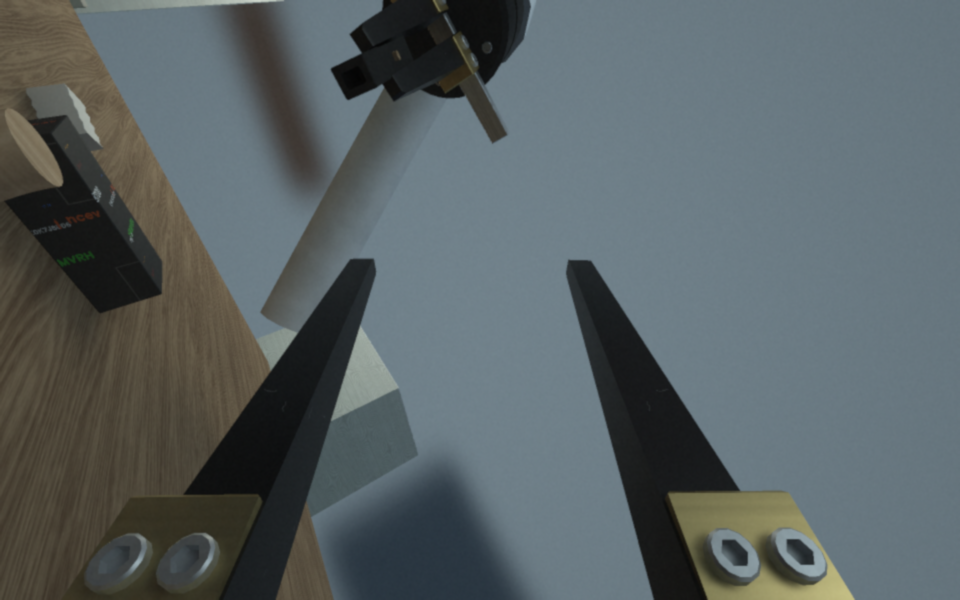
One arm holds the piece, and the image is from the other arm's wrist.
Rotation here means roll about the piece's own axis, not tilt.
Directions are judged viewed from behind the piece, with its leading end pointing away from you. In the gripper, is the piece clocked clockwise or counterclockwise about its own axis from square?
Counterclockwise

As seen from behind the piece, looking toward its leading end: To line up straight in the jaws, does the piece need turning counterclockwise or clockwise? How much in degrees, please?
Clockwise, 10°

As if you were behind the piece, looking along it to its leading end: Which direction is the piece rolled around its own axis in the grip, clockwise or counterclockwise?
Counterclockwise

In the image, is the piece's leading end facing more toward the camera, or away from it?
Toward

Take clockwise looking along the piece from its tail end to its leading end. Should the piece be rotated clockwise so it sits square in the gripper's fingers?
Yes
